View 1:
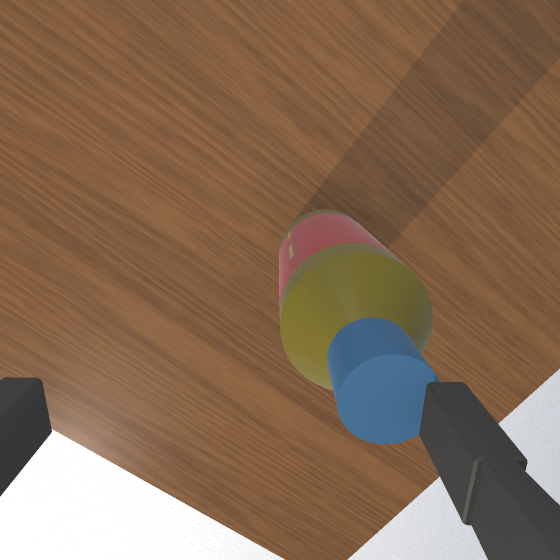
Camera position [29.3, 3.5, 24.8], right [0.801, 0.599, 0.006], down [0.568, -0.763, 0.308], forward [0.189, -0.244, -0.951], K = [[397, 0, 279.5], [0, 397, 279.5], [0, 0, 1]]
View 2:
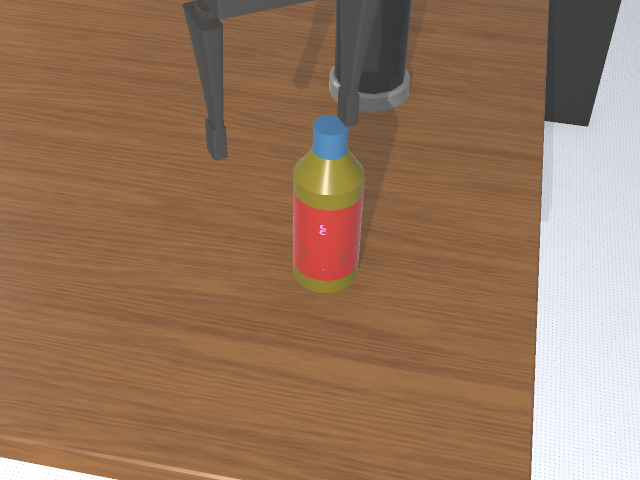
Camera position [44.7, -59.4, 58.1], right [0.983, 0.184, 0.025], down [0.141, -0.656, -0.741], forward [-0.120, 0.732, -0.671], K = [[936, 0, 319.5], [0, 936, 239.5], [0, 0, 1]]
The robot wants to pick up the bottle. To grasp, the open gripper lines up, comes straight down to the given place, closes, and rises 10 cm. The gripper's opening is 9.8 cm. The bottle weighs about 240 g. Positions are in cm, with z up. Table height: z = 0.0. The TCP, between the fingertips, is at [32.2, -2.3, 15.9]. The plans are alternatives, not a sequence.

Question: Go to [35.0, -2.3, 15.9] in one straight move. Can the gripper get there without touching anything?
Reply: Yes

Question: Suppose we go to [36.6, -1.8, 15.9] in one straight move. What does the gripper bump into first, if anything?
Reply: Nothing

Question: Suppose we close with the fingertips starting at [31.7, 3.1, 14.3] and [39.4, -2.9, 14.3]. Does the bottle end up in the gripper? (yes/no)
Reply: yes

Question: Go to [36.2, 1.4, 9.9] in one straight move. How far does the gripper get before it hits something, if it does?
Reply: About 0.3 cm

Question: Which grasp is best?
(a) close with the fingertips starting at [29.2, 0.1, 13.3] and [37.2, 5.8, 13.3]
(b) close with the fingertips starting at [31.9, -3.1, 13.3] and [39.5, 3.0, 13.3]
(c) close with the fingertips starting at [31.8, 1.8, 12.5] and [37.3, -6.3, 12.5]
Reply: (b)

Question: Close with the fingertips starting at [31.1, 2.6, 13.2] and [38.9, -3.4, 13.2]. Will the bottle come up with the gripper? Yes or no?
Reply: Yes

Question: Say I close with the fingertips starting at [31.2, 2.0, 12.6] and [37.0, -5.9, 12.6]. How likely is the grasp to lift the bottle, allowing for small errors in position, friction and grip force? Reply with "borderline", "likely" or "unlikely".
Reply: unlikely

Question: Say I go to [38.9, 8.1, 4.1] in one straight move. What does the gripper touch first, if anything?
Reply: The bottle

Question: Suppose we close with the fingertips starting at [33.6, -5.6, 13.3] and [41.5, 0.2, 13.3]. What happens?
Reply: The fingers miss it, and close on air.

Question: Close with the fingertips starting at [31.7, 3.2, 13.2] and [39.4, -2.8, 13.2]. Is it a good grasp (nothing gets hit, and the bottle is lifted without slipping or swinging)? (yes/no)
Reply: yes
